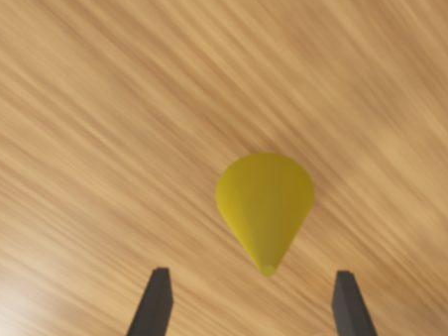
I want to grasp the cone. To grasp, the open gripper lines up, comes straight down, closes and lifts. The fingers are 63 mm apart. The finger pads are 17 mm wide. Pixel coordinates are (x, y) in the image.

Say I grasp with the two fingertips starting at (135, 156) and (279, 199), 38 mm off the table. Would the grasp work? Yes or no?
No
